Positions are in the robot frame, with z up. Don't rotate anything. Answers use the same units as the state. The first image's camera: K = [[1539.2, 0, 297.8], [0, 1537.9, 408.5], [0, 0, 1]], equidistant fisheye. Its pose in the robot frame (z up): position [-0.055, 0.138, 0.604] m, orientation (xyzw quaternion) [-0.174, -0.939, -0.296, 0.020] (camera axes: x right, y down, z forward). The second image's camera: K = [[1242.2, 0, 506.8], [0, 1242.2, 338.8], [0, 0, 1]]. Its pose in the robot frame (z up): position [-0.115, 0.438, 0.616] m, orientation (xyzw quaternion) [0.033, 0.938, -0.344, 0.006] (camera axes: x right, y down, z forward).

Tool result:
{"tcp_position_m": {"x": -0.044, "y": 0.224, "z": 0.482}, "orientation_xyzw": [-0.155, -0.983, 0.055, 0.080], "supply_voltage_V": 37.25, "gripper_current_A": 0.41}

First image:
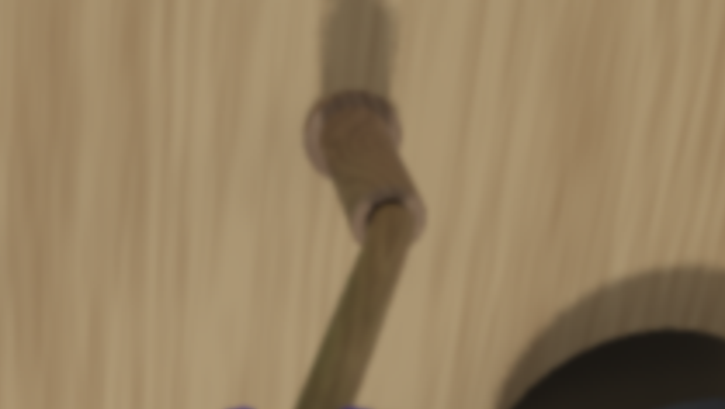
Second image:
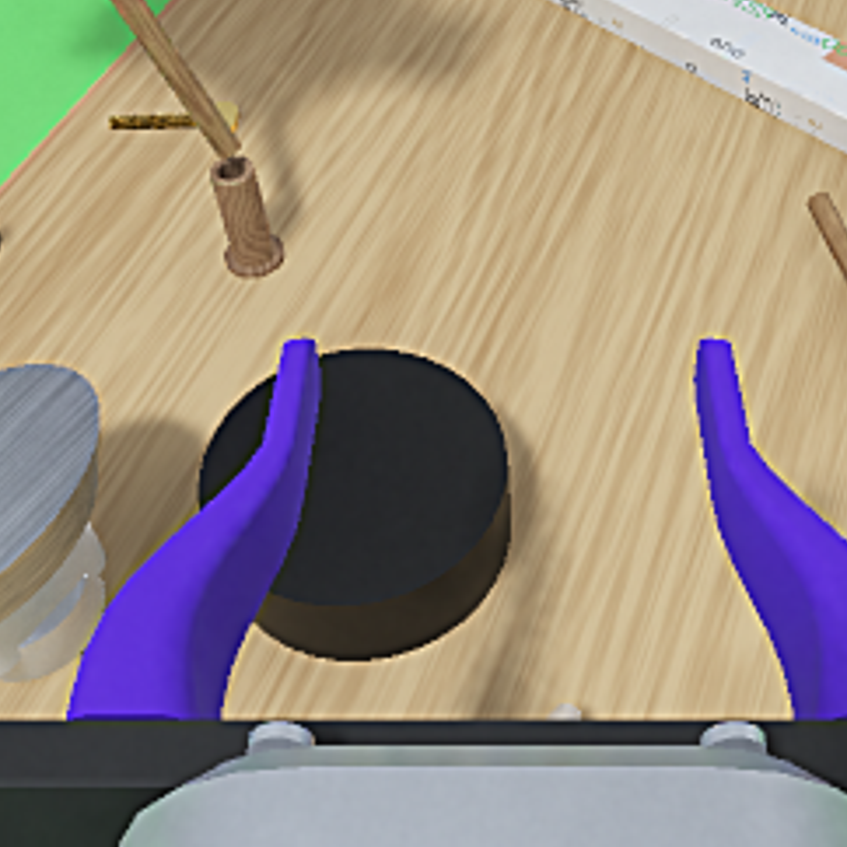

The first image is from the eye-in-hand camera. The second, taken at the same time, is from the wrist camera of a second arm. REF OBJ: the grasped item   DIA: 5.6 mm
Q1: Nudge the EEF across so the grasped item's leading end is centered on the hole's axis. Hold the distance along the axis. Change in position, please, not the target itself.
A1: {"x": 0.000, "y": 0.002, "z": 0.000}
